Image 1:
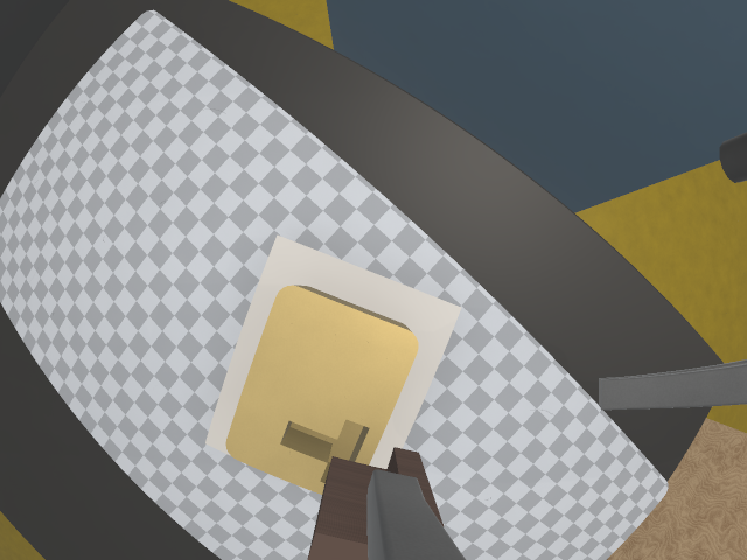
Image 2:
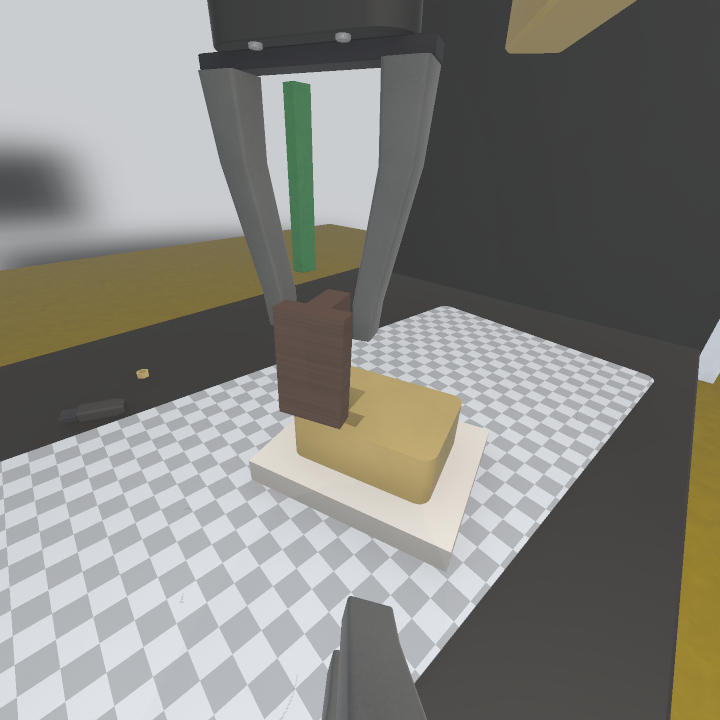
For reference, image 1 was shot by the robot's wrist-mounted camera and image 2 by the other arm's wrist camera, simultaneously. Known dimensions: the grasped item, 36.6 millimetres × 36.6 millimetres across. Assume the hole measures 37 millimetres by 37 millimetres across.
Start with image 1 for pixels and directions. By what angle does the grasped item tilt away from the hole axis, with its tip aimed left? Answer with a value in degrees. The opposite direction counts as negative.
0
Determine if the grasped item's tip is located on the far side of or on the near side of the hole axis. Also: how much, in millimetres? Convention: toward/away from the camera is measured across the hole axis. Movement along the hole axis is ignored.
5.0 mm to the far side
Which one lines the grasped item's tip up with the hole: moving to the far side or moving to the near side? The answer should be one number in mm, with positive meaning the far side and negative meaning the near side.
-5.0
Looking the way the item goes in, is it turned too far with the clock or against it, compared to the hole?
Against it
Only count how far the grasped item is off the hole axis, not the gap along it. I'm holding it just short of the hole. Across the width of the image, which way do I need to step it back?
To the left.
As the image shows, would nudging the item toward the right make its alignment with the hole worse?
Yes
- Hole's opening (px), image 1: [320, 446]
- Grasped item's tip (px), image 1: [368, 478]
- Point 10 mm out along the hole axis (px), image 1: [317, 455]
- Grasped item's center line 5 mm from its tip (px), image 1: [368, 483]
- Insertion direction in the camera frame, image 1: [-0.01, 0.02, 1.00]
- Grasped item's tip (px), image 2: [323, 401]
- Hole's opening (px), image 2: [343, 402]
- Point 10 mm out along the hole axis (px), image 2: [344, 389]
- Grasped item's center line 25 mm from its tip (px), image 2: [323, 365]
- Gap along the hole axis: 16.1 mm
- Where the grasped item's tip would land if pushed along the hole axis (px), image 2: [324, 423]
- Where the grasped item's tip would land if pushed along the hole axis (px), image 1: [368, 463]
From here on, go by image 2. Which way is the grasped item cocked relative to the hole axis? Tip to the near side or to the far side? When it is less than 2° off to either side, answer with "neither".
neither
